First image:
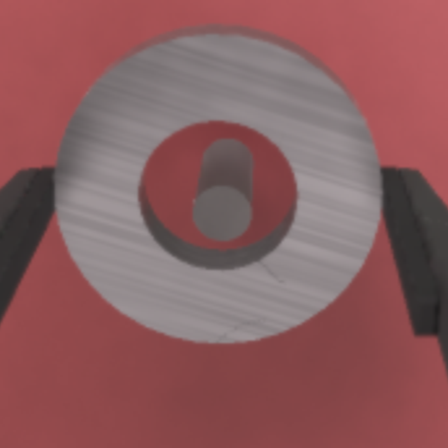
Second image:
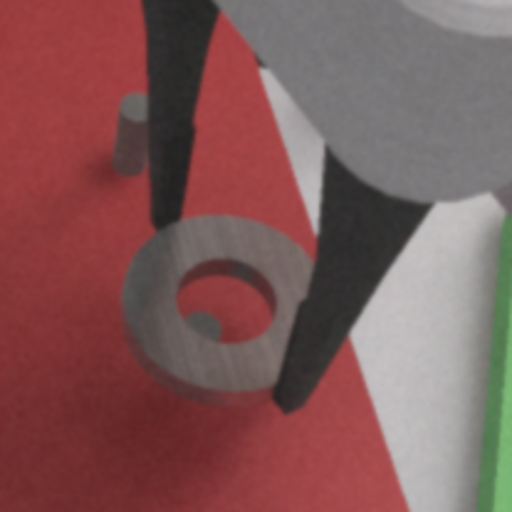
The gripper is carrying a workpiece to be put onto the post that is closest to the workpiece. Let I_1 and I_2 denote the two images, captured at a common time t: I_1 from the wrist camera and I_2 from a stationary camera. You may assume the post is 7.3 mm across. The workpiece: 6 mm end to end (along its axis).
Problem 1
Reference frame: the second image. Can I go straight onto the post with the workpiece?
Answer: Yes. It's lined up and straight, so push it straight on.
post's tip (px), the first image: (222, 213)
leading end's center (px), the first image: (220, 179)
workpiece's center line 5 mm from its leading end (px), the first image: (218, 194)
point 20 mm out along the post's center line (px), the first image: (214, 284)
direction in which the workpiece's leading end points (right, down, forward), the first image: [0.00, -0.35, 0.93]
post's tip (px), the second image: (201, 328)
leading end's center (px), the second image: (222, 317)
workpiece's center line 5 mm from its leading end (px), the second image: (225, 303)
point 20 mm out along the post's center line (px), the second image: (215, 269)
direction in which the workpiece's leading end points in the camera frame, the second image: [-0.04, 0.56, 0.83]
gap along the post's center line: 0.1 mm
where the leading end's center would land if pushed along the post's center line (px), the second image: (222, 318)
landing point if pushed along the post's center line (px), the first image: (220, 179)
